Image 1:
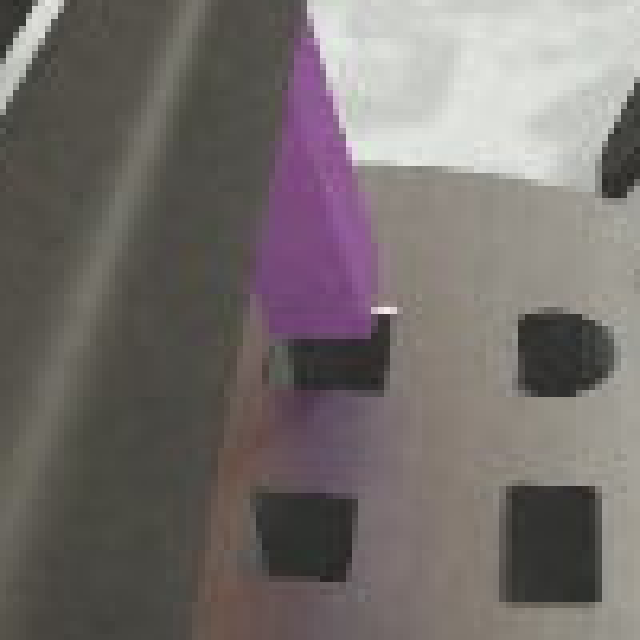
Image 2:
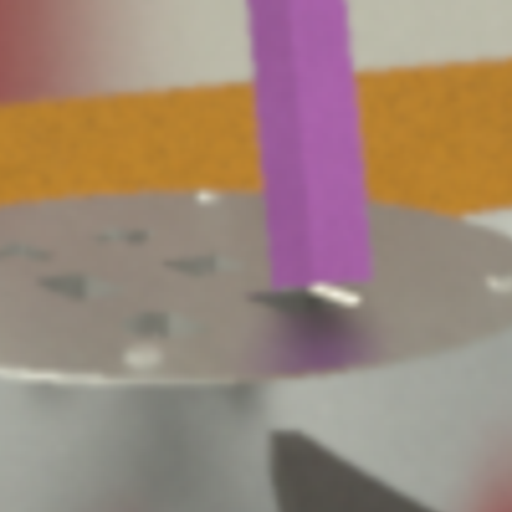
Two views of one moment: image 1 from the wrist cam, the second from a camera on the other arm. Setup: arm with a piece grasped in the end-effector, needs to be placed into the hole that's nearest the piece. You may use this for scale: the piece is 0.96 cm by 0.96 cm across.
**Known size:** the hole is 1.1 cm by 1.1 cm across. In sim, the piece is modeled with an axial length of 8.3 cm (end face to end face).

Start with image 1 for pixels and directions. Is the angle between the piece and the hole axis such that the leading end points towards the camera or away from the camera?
away

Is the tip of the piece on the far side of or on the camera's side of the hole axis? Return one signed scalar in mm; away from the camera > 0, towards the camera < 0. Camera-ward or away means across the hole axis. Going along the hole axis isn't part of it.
4

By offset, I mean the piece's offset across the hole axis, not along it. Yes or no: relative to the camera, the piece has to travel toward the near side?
Yes

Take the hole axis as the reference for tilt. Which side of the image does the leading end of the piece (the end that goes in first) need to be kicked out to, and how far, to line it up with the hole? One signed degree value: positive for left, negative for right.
7°

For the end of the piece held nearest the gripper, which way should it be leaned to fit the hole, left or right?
right
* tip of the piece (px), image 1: (326, 296)
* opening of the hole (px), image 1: (330, 347)
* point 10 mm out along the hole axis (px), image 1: (320, 271)
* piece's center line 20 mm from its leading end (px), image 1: (283, 173)
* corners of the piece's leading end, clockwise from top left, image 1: (283, 256), (379, 255), (372, 338), (272, 338)
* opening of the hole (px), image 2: (299, 298)
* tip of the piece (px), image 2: (322, 284)
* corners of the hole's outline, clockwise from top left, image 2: (243, 296), (308, 284), (356, 301), (290, 313)
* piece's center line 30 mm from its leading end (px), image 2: (302, 61)
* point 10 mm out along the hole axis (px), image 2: (299, 226)
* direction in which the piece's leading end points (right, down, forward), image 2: [0.09, 1.00, -0.03]
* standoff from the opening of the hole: 3 mm
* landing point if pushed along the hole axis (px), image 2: (322, 304)
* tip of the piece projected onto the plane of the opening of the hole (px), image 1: (329, 317)

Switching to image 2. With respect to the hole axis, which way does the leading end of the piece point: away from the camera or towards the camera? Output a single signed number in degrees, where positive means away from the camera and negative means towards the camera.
-14

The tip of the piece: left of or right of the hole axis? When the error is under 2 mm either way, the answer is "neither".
right

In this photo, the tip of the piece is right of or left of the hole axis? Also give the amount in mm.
right, 3 mm
